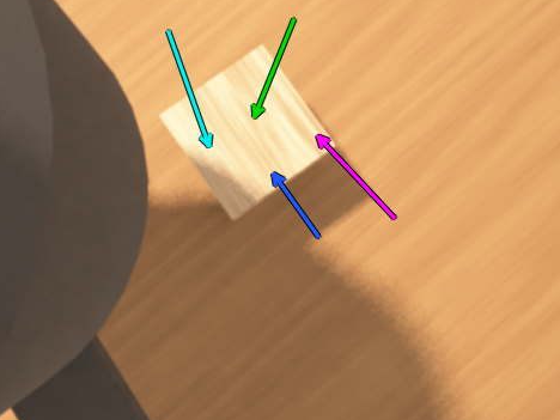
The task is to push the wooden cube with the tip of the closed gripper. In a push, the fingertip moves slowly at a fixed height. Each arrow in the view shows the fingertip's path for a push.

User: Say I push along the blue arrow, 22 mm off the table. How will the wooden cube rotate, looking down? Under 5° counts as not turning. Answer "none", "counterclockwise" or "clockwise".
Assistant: none
